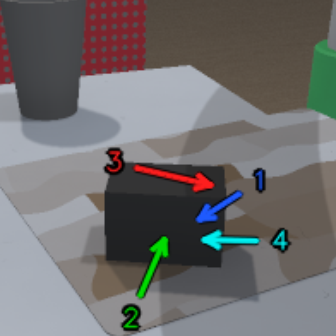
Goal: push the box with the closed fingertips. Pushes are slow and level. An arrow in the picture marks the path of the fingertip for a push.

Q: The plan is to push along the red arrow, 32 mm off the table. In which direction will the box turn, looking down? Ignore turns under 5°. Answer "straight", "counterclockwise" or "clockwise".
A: clockwise
